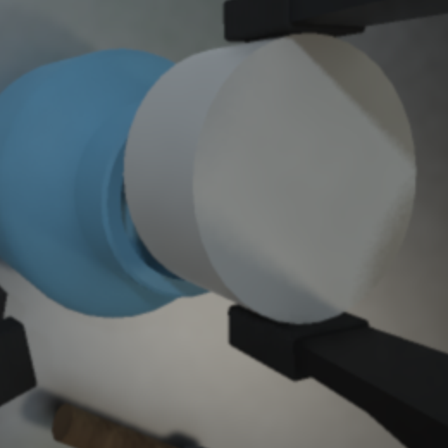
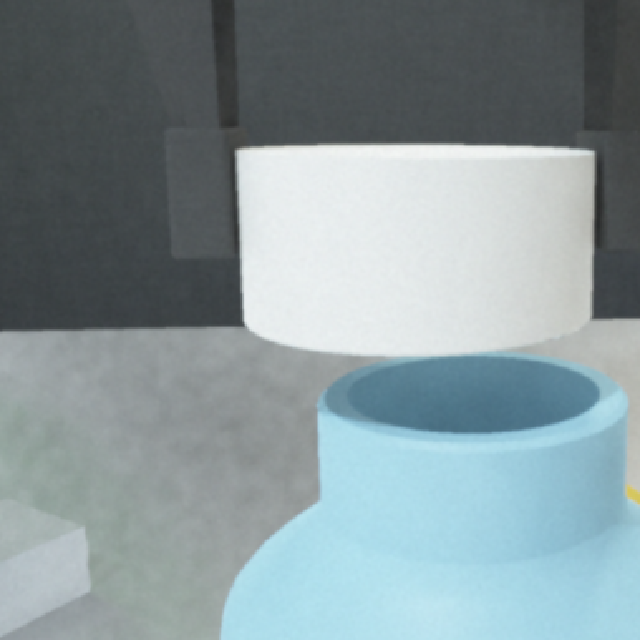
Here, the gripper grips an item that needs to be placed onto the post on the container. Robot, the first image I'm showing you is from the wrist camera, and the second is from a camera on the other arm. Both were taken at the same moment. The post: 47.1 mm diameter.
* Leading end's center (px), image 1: (228, 167)
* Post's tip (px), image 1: (194, 197)
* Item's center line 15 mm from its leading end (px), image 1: (278, 173)
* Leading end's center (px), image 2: (421, 311)
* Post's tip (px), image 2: (474, 389)
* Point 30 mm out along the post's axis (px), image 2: (474, 193)
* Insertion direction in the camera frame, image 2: [-0.01, 0.98, 0.18]
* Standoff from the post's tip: 12.3 mm
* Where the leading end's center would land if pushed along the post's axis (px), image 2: (422, 390)
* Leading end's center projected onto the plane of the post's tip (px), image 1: (195, 163)
